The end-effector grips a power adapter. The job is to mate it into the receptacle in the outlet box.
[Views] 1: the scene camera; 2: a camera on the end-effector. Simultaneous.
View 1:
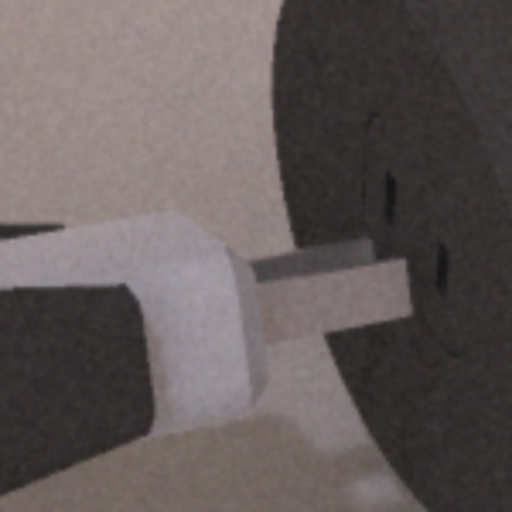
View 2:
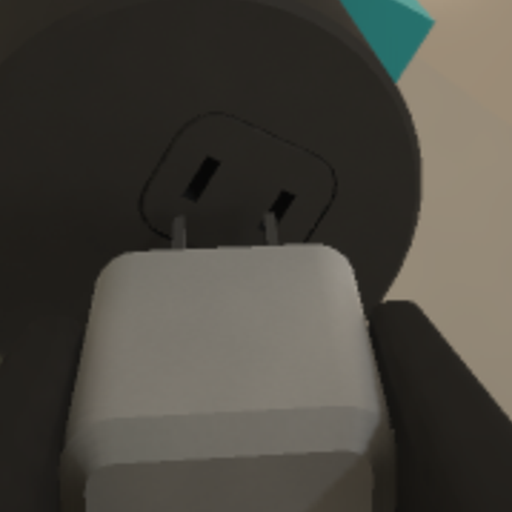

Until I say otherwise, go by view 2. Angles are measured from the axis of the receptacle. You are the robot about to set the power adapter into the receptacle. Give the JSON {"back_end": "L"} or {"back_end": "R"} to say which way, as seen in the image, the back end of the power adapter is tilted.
{"back_end": "L"}
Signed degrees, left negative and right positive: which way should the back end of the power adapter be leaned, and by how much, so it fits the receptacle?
+5.5°
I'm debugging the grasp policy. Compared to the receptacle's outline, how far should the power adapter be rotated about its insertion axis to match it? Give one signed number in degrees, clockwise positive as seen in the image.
31.2°
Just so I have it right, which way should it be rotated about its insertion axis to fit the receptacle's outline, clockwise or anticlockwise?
Clockwise
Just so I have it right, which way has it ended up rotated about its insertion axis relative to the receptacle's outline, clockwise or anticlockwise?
Anticlockwise
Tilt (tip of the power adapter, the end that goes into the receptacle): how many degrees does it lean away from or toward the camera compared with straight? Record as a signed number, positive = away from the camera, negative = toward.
5.7°
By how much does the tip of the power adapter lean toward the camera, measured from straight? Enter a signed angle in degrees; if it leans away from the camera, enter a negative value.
-5.7°
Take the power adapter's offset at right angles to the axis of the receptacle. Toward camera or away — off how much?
3.7 mm away from the camera.
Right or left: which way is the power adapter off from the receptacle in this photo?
It's off to the left.
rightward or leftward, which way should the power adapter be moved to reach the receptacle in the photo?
rightward
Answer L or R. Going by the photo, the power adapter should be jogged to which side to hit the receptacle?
R
